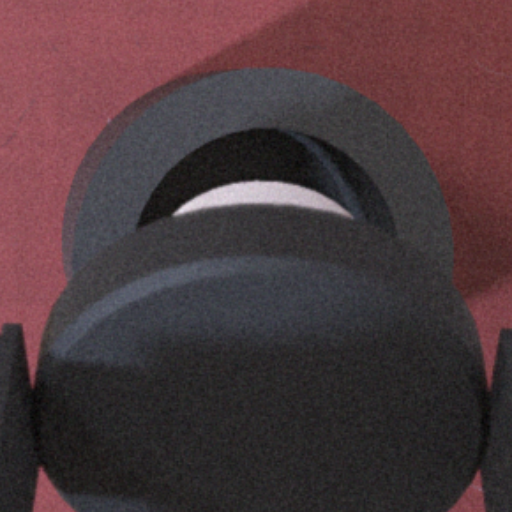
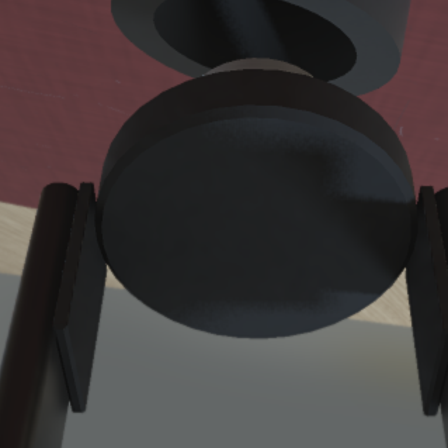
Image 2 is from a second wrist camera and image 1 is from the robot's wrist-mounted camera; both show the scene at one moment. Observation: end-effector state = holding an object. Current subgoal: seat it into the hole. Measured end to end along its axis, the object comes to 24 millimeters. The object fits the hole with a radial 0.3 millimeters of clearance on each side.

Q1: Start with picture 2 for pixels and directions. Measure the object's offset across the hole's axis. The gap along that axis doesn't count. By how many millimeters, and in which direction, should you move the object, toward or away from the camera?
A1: 0.7 mm toward the camera
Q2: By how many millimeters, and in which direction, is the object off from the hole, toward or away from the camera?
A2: 0.7 mm away from the camera
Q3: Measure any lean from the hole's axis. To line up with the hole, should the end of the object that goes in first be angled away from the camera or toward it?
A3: toward
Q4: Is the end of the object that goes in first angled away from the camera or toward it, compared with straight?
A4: away
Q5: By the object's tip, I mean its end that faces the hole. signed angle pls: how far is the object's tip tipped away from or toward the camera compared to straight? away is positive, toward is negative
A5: +33°
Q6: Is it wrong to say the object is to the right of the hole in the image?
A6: No
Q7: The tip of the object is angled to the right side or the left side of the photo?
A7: It is angled to the left side.
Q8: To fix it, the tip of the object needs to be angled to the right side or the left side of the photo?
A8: It needs to be angled to the right side.
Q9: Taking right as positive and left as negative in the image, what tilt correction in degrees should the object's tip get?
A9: 6°
